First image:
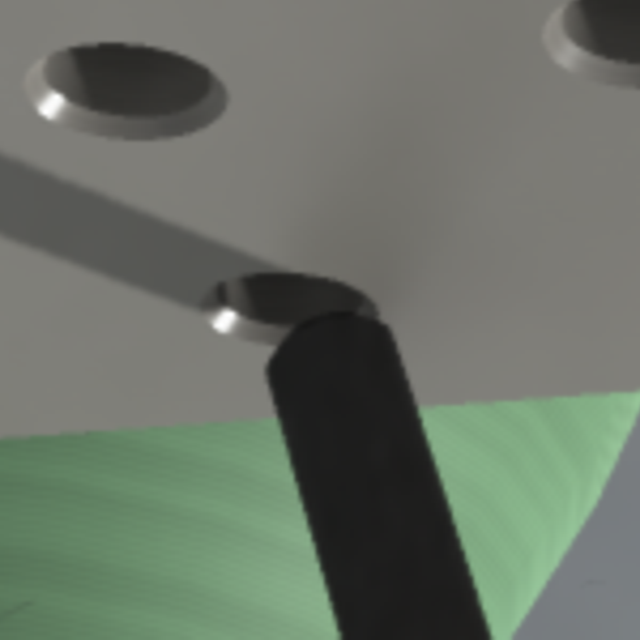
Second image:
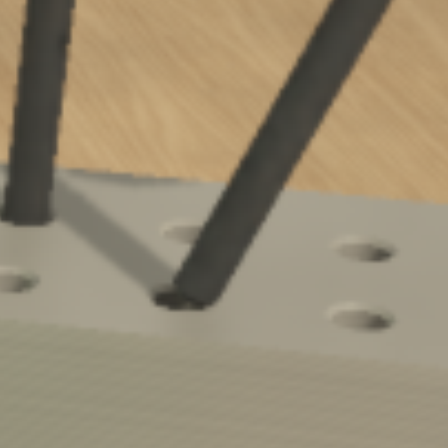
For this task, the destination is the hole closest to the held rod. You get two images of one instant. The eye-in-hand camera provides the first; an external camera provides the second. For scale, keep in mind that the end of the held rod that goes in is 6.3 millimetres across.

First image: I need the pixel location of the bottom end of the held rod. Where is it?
[324, 338]
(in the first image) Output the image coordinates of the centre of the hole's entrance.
[289, 310]
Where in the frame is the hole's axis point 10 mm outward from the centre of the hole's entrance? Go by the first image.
[276, 522]
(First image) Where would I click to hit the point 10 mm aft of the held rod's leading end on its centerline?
[382, 529]
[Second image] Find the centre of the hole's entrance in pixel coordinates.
[180, 297]
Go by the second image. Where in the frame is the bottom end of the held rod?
[192, 296]
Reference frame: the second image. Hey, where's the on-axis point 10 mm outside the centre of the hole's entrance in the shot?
[191, 225]
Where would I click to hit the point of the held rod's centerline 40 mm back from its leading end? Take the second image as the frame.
[353, 15]
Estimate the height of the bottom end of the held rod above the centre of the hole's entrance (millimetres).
0.9 mm
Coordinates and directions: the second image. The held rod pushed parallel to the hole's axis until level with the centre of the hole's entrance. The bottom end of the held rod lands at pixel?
[191, 303]
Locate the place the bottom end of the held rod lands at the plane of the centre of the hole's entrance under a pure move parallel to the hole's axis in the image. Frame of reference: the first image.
[325, 320]
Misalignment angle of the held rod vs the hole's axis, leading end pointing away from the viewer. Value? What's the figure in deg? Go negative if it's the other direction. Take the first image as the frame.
+9.7
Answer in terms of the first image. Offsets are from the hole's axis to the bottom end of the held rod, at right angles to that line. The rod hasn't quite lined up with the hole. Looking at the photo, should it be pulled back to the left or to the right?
It should be pulled back to the left.
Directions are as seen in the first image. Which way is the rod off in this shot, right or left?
It's off to the right.
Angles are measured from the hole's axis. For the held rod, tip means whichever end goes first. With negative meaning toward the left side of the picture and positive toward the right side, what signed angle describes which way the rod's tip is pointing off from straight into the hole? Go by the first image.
-17.7°
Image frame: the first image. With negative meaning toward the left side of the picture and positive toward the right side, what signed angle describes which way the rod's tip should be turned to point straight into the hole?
+17.7°
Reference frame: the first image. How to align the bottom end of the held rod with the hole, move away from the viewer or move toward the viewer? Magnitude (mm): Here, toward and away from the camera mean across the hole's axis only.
toward, 0.9 mm
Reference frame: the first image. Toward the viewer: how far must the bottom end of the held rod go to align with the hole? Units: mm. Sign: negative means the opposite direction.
+0.9
